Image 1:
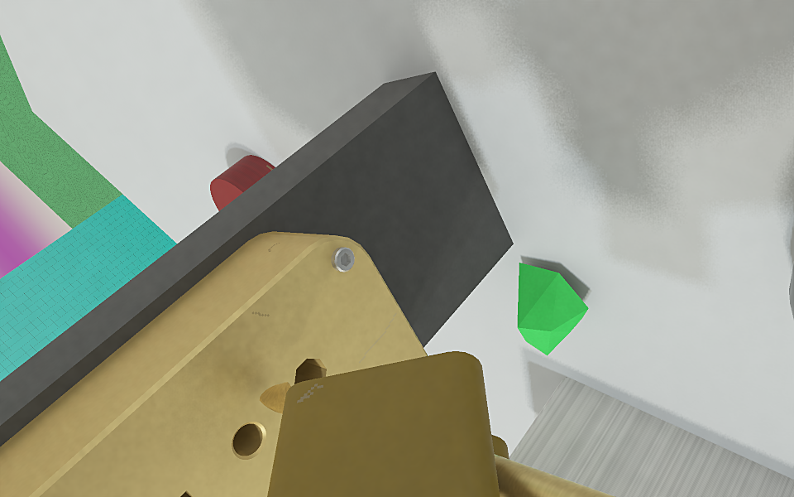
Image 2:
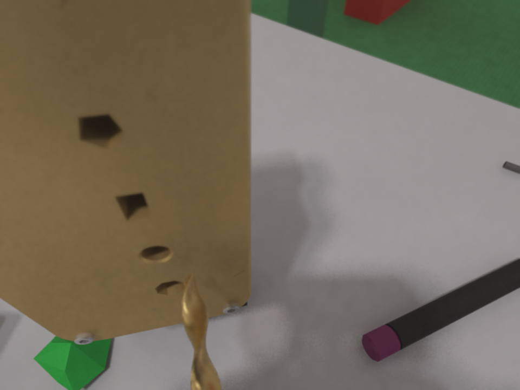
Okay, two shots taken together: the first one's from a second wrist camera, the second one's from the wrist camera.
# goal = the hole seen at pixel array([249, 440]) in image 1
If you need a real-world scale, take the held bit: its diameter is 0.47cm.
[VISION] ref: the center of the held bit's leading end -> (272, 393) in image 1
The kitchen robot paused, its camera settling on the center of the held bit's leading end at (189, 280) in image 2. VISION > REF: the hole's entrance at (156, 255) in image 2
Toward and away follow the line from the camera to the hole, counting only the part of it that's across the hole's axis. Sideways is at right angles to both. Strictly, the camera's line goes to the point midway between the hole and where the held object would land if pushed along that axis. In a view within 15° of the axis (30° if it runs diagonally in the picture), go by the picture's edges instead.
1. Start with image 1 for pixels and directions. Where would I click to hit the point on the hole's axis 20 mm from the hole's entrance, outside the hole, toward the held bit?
(321, 483)

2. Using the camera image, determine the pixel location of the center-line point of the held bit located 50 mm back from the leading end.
(529, 494)

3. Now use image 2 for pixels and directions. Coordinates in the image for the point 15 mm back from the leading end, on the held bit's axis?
(202, 363)

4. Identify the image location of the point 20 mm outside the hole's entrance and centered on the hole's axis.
(159, 377)

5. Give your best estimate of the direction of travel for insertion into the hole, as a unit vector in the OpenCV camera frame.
[-0.22, -0.76, 0.62]

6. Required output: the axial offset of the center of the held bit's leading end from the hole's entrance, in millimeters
3 mm

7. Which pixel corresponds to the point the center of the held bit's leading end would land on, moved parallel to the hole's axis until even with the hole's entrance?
(188, 267)

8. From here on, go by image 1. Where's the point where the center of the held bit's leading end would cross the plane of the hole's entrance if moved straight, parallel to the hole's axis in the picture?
(263, 389)

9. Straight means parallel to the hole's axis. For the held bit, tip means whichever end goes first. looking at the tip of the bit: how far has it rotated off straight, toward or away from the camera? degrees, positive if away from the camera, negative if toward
+3°

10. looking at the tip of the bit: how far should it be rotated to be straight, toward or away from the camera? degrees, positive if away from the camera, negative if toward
-3°

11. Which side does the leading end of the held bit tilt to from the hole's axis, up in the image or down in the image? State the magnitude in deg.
down, 1°

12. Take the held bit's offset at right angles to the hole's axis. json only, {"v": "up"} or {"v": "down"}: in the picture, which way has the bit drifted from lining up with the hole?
{"v": "up"}

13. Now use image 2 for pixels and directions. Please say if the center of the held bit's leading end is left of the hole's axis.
no

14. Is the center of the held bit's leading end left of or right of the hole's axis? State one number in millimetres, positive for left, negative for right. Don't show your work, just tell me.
-6
